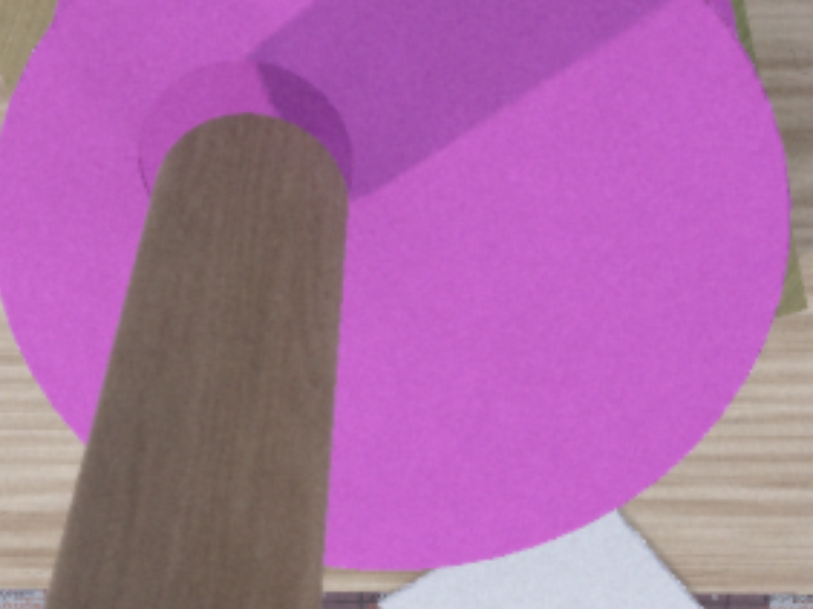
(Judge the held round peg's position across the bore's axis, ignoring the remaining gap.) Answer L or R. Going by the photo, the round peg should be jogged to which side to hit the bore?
L
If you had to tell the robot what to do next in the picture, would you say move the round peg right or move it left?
I'd say move it left.
